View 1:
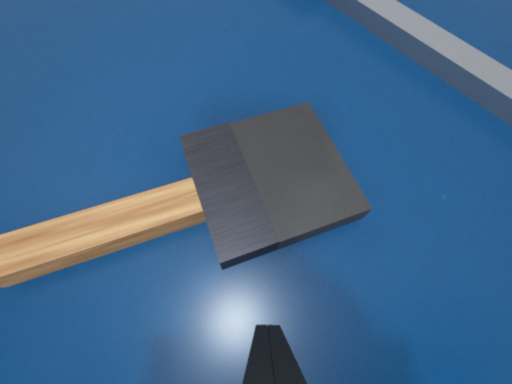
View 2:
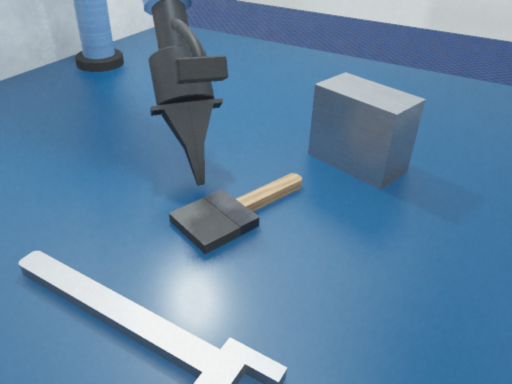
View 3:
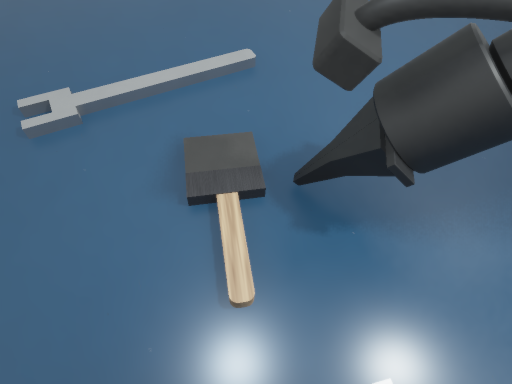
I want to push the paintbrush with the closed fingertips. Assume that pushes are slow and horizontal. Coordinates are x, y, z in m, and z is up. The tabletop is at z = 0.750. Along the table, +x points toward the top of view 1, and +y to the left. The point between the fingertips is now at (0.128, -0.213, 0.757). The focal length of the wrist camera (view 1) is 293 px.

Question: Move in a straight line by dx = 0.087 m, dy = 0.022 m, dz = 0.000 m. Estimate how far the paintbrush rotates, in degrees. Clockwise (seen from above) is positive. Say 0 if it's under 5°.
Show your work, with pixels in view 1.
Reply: The push goes from (267, 330) to (222, 142).
In view 1, it goes mostly up.
The center of mass is at (219, 192).
The push's line passes right of the center of mass.
Pushing up, right of the center of mass, turns it counterclockwise.
Answer: -20

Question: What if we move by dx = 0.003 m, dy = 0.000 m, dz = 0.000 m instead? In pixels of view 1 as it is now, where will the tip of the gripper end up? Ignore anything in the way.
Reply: (267, 322)
